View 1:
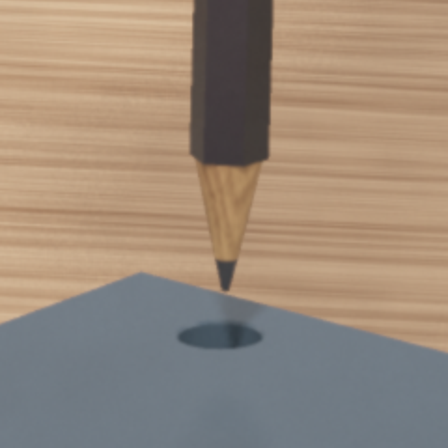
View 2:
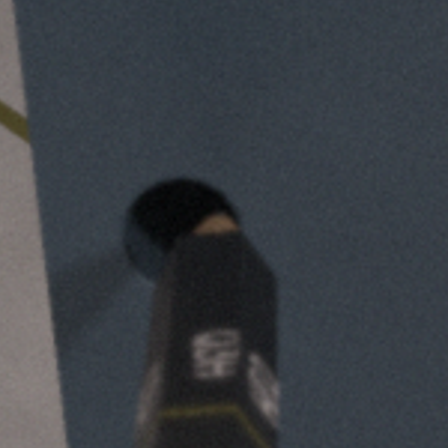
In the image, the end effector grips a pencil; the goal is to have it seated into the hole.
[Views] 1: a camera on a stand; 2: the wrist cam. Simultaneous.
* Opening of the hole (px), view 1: [220, 334]
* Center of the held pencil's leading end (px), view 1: [225, 290]
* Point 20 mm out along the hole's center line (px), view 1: [221, 163]
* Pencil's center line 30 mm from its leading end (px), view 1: [232, 28]
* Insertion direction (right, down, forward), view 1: [-0.03, 0.97, 0.24]
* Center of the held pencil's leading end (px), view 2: [219, 216]
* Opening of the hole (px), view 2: [181, 236]
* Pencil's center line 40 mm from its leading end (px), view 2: [207, 411]
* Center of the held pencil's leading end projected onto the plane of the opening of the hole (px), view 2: [219, 190]
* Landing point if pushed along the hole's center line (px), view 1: [225, 349]
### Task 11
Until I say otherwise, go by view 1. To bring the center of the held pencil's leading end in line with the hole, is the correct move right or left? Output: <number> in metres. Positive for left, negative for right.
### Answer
0.0005
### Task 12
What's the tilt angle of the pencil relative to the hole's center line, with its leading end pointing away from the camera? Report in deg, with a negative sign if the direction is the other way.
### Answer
-1
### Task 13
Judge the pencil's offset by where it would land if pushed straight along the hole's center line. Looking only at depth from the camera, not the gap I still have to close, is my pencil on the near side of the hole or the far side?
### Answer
It's on the near side.
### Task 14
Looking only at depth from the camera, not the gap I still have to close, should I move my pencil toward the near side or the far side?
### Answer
Toward the far side.
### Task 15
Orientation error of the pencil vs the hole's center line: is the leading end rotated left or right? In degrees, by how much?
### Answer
Left, 1°
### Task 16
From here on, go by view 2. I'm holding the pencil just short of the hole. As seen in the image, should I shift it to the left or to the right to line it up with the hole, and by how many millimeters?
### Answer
To the left, 3.0 mm
